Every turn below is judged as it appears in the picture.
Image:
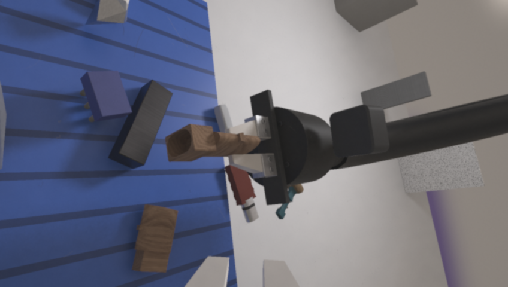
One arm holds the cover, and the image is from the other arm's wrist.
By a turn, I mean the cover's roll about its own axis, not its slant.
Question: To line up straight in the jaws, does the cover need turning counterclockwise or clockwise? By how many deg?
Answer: Clockwise, 5°

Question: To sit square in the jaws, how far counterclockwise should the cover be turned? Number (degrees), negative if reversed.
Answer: -5
